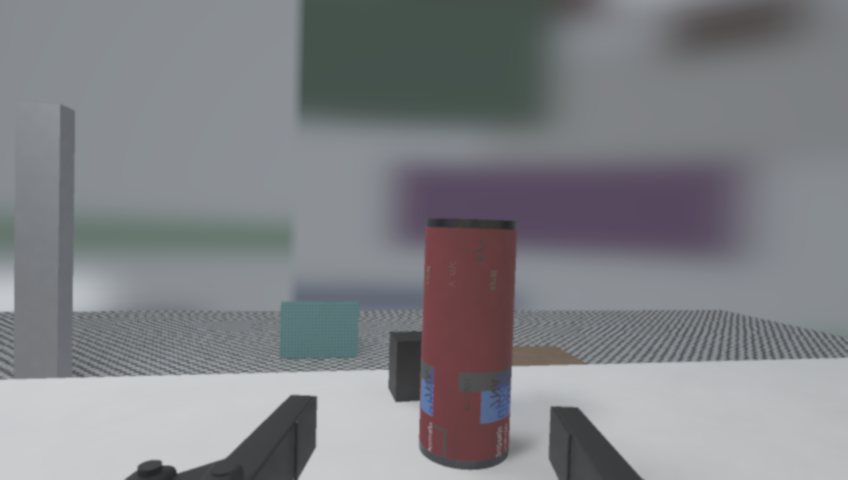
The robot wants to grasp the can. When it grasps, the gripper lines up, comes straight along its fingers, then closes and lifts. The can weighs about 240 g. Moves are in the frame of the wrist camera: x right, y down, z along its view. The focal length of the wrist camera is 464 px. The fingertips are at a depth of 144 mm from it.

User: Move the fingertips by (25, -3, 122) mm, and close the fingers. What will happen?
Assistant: It's held firmly, and lifts cleanly.

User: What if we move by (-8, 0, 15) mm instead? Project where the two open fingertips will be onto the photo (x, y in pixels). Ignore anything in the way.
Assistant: (305, 404) and (514, 413)

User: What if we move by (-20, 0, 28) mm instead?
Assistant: (280, 392) and (473, 400)

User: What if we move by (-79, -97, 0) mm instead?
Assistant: (65, 109) and (293, 115)

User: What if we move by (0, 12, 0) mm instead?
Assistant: (317, 458) and (549, 469)

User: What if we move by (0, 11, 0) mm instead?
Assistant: (317, 455) and (549, 466)

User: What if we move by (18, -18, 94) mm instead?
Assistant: (393, 315) and (534, 320)
